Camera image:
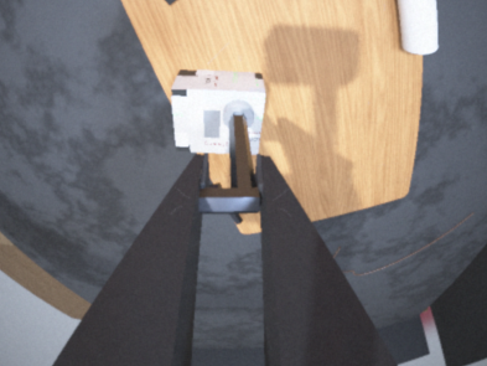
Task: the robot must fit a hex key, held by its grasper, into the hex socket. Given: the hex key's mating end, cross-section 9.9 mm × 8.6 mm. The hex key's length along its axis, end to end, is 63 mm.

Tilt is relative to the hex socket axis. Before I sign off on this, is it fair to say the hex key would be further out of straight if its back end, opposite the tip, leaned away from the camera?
No
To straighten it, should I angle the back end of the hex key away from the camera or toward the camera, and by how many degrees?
Away from the camera, 4 degrees
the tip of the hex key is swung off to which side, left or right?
left
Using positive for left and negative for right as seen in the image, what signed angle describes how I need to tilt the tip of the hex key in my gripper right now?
-3°
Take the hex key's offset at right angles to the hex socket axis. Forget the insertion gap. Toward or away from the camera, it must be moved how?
Away from the camera
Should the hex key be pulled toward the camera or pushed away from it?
pushed
